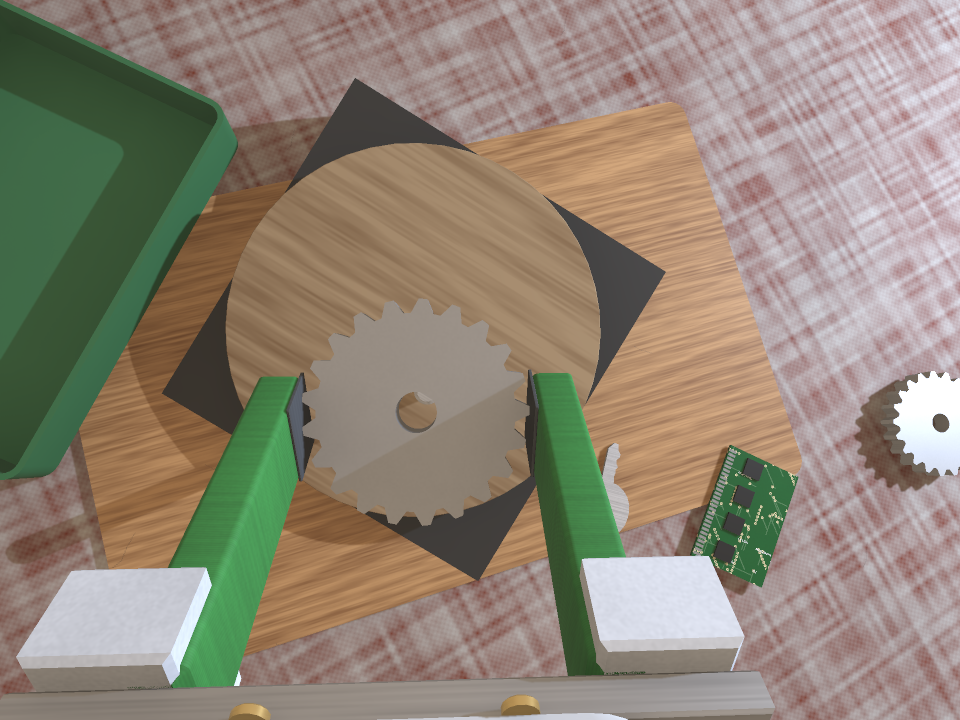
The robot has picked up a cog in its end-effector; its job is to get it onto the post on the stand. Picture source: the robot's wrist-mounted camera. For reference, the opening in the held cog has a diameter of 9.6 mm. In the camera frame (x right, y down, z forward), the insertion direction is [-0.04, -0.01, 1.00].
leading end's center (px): (418, 409)
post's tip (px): (426, 391)
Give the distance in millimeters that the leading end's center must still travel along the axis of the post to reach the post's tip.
Unclear from nearly end-on: probably 42 to 64 mm. A look from the side would help.
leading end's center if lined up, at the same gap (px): (415, 407)
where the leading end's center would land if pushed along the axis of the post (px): (429, 392)
